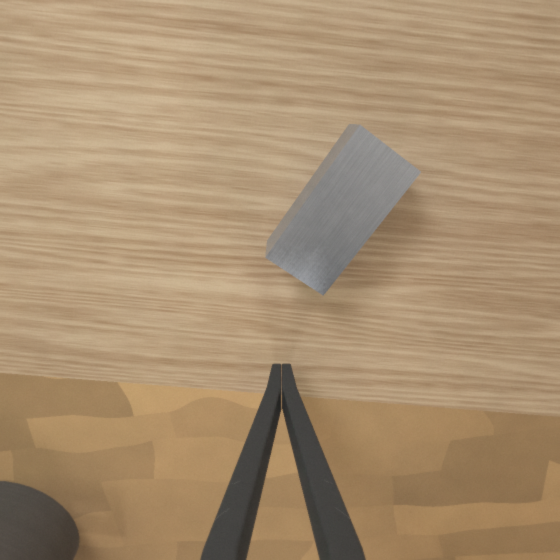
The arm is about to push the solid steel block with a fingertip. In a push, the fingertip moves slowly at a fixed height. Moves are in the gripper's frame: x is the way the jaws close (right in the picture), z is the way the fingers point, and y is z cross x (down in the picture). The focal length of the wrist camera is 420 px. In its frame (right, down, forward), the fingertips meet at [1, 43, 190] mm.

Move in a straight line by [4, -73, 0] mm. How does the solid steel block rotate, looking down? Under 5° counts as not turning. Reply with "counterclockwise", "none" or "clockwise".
clockwise

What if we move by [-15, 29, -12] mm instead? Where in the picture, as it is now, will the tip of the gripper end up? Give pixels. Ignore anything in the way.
[248, 445]

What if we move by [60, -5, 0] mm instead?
[415, 365]
